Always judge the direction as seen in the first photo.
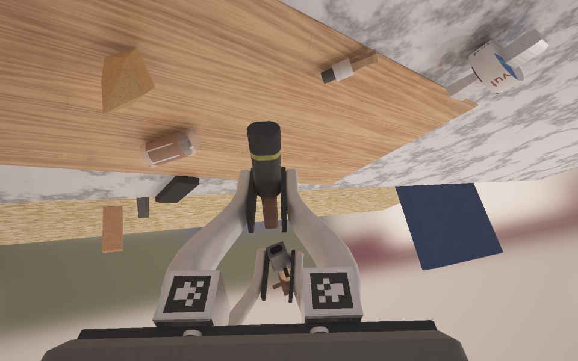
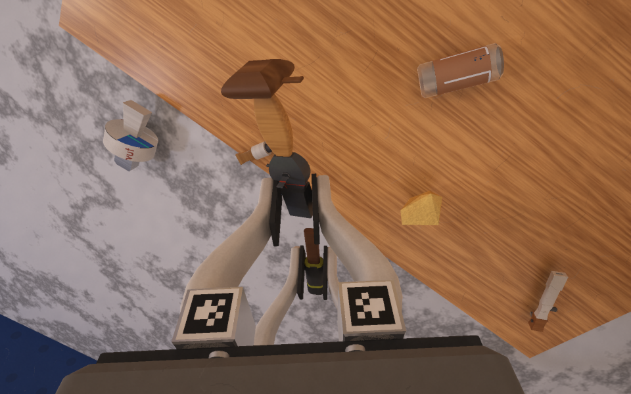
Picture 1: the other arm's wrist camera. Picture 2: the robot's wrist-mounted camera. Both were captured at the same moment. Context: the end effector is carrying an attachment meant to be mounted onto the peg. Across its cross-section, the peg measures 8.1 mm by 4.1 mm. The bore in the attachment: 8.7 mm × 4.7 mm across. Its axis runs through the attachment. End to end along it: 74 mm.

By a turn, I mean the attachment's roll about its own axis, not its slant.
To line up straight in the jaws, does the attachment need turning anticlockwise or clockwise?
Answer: clockwise
